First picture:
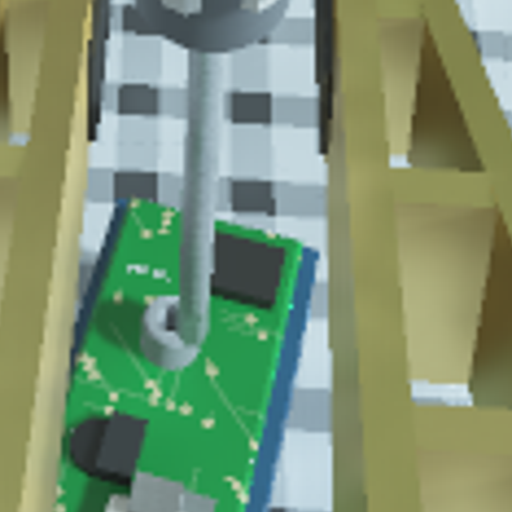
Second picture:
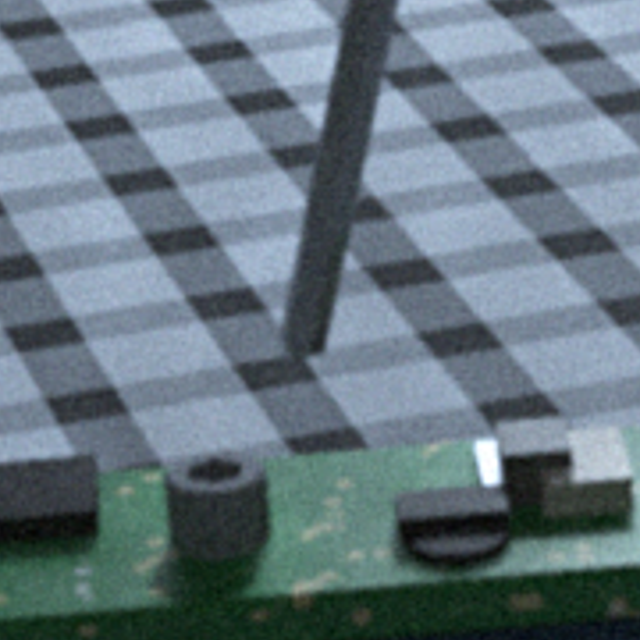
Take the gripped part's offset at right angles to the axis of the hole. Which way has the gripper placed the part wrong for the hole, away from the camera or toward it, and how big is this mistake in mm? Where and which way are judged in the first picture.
Toward the camera, 7.6 mm.
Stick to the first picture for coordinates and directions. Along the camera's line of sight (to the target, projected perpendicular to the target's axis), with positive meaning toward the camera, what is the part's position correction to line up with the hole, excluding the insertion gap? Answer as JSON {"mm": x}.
{"mm": -7.6}
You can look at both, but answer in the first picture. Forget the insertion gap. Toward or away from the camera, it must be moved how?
Away from the camera
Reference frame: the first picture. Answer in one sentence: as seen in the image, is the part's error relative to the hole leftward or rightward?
Its error is rightward.
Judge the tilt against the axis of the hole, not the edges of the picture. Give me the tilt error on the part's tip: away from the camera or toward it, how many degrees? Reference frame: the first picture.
Away from the camera, 14.9°
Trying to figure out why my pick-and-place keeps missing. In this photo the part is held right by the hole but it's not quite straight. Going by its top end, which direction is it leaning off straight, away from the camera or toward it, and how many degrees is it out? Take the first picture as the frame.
Toward the camera, 14.9°
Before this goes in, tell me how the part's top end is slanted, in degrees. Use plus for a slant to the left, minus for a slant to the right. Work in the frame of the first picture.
+1.6°
